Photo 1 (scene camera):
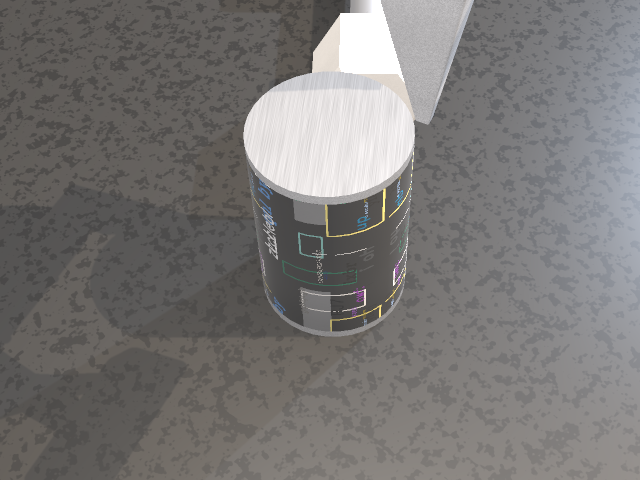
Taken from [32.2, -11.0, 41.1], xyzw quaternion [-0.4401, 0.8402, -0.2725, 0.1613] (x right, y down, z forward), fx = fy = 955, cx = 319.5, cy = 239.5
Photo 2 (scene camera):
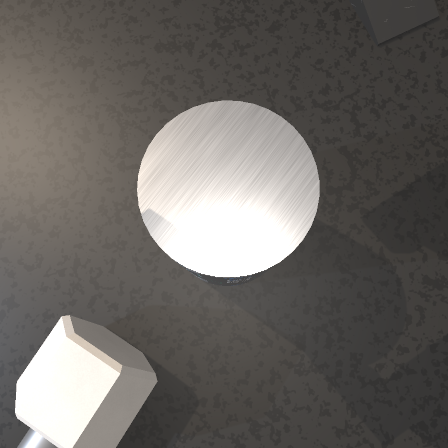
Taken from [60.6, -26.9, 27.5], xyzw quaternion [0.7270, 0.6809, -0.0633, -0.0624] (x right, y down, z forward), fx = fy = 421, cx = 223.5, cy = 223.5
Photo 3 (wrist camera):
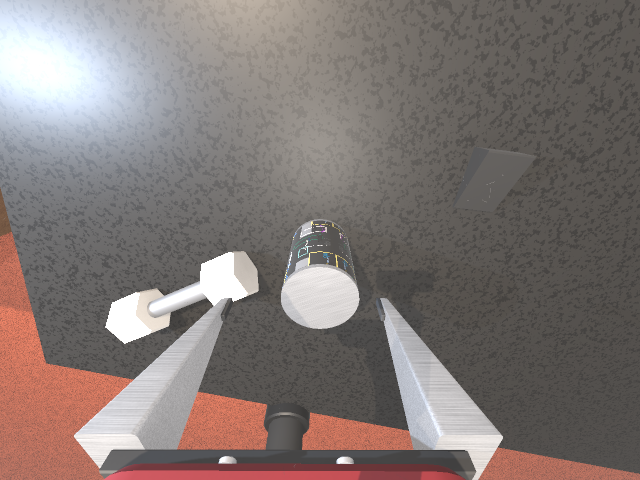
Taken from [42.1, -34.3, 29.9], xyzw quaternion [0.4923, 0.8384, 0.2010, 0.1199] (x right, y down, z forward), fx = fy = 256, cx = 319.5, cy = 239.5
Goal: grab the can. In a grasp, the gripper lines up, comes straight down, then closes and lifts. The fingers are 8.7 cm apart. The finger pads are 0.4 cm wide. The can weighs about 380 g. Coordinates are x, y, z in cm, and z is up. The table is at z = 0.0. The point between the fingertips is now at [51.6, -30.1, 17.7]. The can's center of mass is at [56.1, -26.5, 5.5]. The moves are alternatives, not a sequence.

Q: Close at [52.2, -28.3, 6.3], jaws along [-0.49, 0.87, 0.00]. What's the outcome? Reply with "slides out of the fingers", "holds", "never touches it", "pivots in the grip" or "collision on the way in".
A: slides out of the fingers

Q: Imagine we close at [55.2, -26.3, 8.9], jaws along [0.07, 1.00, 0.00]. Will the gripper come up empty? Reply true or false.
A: false

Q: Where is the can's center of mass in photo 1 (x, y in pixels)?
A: [331, 210]

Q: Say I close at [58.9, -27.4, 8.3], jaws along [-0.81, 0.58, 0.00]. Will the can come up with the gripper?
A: No

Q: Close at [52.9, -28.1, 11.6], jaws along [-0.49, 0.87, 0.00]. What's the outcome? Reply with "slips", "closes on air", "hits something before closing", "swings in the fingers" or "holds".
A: closes on air

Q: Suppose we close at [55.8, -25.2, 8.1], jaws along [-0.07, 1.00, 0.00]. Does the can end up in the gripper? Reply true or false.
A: false

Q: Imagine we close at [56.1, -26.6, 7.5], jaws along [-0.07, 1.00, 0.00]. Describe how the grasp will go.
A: It's held firmly, and lifts cleanly.

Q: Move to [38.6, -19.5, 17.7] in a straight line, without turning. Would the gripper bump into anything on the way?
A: No.

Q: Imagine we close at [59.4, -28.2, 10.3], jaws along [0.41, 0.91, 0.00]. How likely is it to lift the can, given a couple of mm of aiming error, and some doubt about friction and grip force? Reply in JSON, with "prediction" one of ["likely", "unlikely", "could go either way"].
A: {"prediction": "unlikely"}

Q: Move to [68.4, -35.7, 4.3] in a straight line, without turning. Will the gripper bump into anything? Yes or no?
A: Yes
